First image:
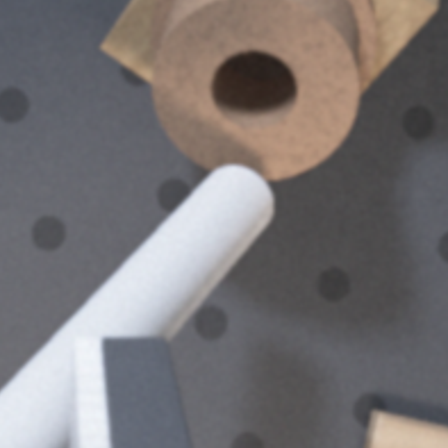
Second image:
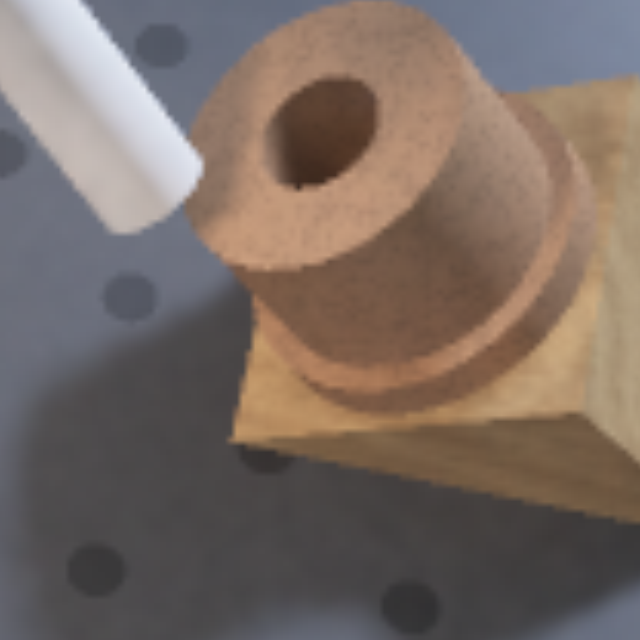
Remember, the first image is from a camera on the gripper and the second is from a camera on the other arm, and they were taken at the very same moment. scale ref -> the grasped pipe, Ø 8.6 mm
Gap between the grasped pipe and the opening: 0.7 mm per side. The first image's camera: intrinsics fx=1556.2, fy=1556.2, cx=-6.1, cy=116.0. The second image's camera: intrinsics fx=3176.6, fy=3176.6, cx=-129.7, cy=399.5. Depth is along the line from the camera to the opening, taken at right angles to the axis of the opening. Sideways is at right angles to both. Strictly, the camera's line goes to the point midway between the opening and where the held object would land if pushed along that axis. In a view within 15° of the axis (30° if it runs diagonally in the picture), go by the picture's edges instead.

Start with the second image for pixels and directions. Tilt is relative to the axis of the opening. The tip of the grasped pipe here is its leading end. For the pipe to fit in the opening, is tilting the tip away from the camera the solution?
Yes

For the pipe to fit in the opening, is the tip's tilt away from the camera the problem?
No

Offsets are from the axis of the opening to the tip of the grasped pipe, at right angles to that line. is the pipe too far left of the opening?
yes

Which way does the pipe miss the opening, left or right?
left
